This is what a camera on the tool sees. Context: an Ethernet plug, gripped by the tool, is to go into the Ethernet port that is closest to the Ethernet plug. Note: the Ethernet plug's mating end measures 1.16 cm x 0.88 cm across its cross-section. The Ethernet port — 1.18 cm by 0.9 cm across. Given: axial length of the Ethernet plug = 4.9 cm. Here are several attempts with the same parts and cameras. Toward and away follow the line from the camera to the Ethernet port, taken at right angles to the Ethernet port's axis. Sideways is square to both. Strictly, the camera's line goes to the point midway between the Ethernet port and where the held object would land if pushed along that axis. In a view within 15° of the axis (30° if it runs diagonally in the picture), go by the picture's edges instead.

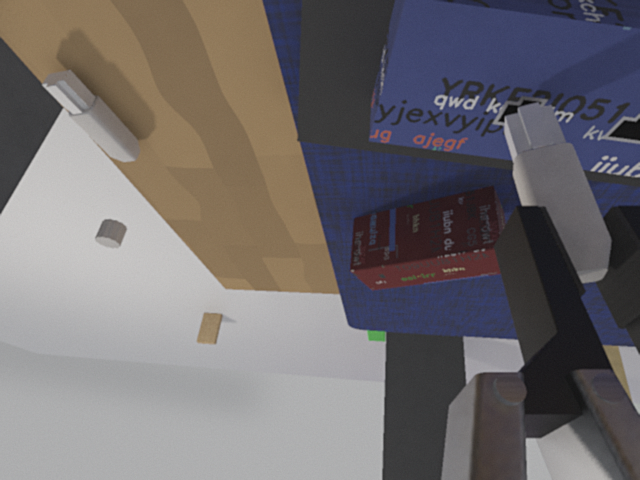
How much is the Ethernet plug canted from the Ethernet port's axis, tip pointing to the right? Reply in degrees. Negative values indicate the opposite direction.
-5
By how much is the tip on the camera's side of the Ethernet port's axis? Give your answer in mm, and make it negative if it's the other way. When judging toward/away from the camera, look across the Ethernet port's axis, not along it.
2.9
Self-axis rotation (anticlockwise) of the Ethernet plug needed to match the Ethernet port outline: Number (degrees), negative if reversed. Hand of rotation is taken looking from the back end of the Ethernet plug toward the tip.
-25
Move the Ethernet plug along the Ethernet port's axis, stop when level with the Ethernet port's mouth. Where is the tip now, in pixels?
[524, 107]

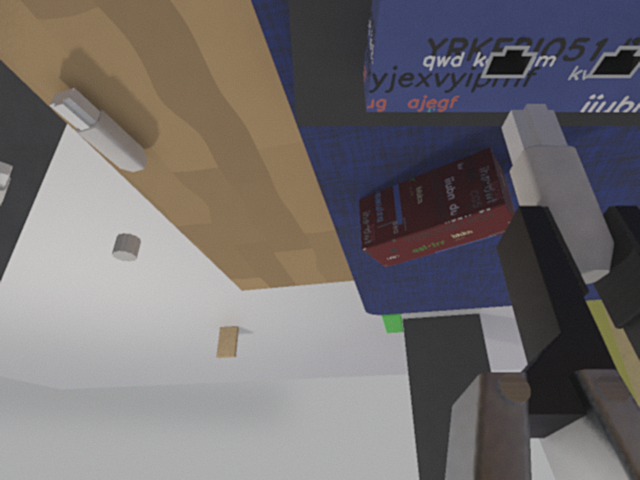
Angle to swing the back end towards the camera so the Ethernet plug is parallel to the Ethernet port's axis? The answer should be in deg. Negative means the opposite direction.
0
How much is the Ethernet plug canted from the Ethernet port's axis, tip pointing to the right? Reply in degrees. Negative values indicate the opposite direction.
0
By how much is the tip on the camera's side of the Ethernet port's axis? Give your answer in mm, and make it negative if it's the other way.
0.0
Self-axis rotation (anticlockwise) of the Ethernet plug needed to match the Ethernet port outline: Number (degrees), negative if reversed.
0
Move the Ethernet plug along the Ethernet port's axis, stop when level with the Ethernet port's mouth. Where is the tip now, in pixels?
[508, 65]

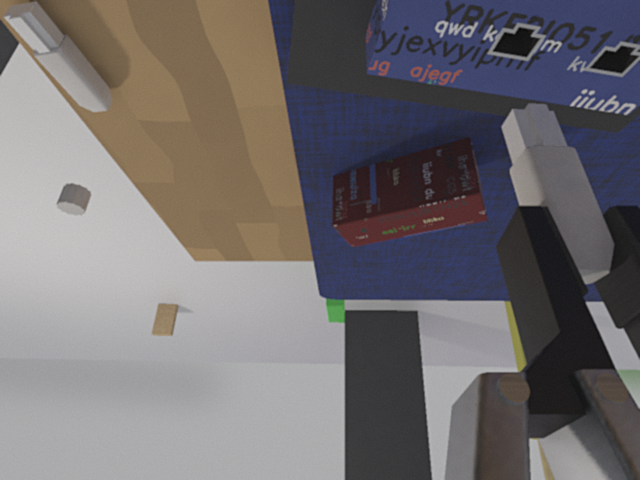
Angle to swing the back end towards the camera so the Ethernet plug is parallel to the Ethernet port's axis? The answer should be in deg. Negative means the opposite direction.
0
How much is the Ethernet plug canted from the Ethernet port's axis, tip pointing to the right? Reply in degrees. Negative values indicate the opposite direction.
-2
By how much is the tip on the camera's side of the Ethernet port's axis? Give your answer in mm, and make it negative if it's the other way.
-1.7
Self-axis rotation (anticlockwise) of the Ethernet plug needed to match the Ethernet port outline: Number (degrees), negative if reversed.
-5
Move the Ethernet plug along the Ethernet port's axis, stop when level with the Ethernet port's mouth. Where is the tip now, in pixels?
[508, 53]

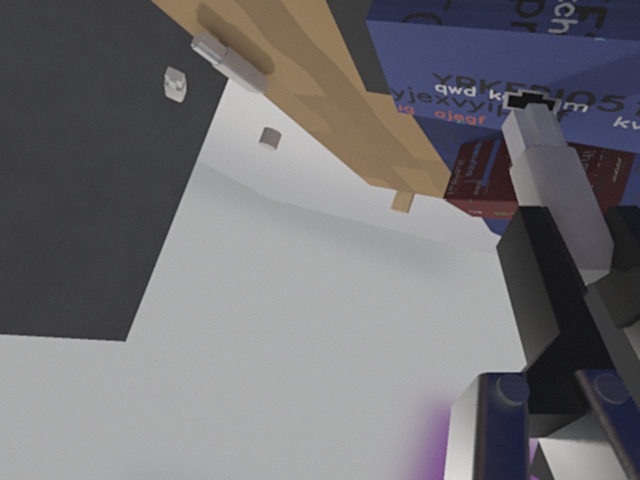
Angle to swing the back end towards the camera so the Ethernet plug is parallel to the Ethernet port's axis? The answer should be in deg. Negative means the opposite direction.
-19
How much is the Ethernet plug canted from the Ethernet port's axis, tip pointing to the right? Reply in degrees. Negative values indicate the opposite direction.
-26
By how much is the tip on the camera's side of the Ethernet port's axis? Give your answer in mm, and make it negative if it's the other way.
-2.4
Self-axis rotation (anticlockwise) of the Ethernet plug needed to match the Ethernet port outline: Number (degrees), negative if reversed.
21
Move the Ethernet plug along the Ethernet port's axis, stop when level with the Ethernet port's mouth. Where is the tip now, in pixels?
[530, 108]

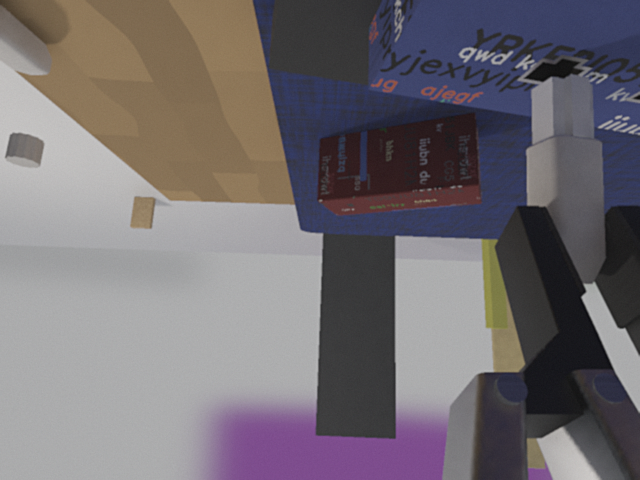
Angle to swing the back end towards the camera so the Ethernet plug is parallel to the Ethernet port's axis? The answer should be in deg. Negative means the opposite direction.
5
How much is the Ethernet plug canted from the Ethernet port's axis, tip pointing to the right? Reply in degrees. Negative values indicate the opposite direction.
4
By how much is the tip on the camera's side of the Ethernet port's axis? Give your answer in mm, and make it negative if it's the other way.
-1.0
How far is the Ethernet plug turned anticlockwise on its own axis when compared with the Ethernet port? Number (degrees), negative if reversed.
-1
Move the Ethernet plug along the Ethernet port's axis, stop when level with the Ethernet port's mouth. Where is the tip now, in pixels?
[560, 74]

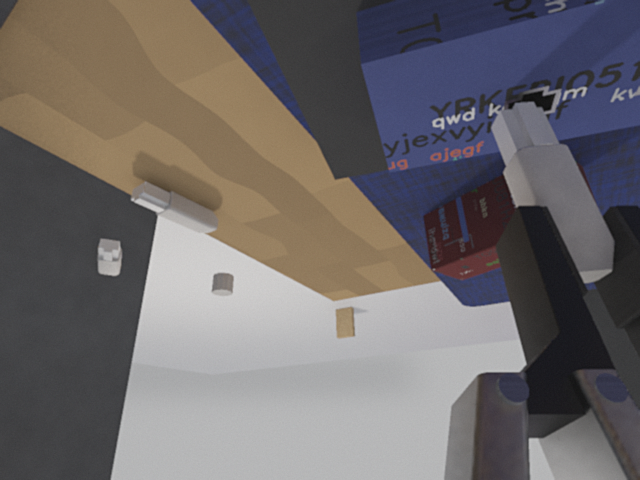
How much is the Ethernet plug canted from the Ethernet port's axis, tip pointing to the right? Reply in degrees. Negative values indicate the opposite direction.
-5
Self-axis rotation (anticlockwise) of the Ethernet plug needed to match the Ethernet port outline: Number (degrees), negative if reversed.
17
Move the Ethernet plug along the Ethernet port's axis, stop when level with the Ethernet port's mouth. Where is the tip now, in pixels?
[513, 110]

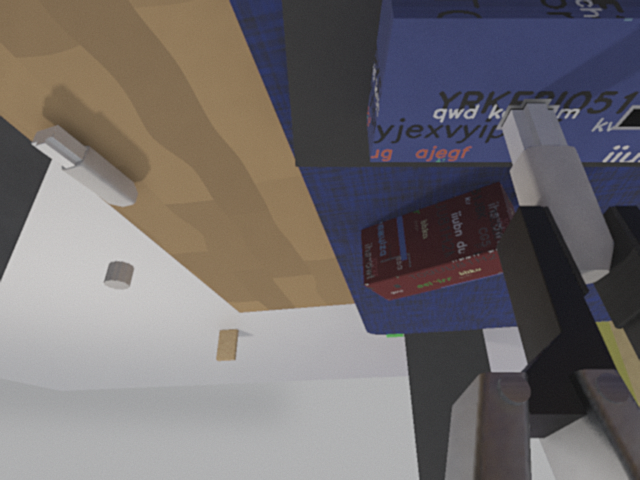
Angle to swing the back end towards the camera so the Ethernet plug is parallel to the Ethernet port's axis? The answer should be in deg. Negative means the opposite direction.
0
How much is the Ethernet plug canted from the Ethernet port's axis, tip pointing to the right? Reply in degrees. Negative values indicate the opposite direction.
0
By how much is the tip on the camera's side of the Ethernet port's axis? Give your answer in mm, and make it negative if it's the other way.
0.0
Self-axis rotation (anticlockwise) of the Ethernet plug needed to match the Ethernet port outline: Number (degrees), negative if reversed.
0
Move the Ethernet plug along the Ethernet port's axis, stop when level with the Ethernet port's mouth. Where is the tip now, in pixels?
[526, 117]

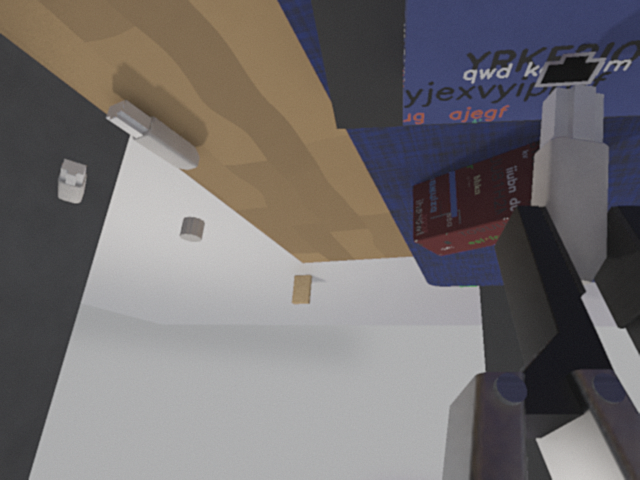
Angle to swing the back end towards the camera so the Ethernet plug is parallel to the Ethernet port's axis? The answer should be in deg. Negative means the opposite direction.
2
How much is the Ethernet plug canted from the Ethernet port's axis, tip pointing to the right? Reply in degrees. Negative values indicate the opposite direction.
10
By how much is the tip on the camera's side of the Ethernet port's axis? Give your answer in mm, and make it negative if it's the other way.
-1.6
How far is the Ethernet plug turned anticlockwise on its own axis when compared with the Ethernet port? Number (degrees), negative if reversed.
-9
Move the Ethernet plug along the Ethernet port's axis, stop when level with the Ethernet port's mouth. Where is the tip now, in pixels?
[568, 77]
